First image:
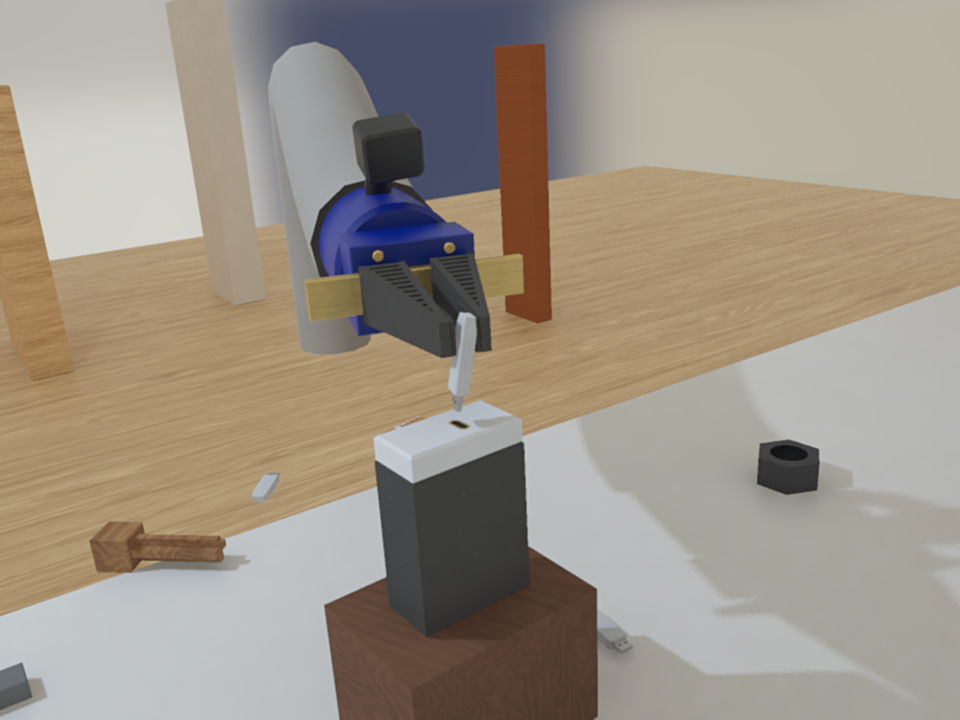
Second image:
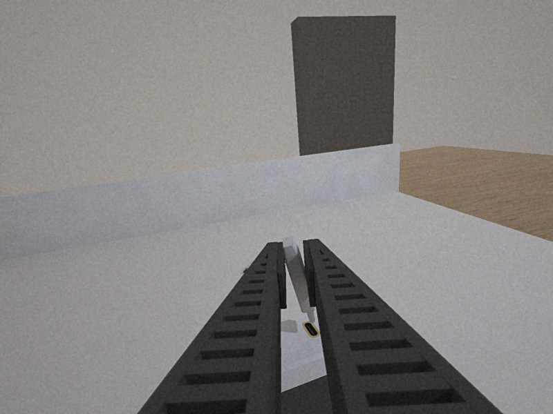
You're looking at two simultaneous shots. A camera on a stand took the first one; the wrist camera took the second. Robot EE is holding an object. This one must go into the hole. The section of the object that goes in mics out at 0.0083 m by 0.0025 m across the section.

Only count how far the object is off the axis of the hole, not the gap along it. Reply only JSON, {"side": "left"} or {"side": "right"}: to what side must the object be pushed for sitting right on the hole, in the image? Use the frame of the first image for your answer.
{"side": "right"}

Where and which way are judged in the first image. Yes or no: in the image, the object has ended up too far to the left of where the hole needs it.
Yes

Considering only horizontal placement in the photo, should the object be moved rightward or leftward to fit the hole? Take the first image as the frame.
It should be moved rightward.

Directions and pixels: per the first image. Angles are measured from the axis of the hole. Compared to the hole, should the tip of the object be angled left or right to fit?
Right.

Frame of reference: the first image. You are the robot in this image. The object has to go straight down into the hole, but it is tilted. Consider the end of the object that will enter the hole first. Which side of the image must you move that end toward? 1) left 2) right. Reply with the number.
2

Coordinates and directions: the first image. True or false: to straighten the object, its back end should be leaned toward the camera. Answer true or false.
true
